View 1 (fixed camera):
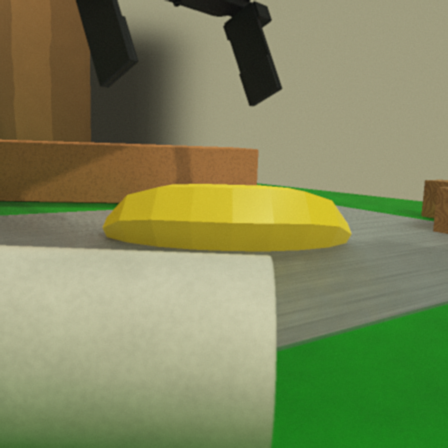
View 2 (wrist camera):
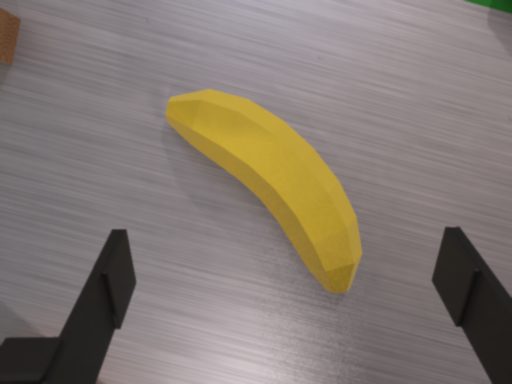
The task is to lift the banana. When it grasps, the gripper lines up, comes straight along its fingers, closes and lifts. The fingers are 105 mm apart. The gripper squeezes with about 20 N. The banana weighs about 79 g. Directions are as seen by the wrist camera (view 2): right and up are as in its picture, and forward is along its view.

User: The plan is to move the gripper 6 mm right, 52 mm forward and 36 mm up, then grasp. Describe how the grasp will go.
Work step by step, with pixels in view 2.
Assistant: Open fingertips: (177, 162) and (402, 160)
Their height above the table: 25 mm
Way in: clear.
The fingers overlap it by 12 mm from their tips.
They meet a corner or a slope.
That's too steep for friction to hold.
Answer: It slips out of the fingers as they lift.

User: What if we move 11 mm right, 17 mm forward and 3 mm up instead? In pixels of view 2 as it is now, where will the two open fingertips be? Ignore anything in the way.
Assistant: (172, 242) and (446, 240)

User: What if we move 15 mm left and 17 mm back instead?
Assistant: (68, 264) and (412, 261)

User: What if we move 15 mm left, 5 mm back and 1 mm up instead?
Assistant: (81, 255) and (398, 253)

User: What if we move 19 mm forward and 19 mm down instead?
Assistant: (146, 297) and (416, 295)

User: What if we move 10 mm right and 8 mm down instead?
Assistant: (160, 280) and (465, 277)

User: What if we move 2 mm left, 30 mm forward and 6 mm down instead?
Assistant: (147, 259) and (401, 257)

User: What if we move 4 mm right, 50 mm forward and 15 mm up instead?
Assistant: (172, 207) and (400, 206)

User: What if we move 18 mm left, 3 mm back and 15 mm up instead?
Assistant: (76, 213) and (388, 211)
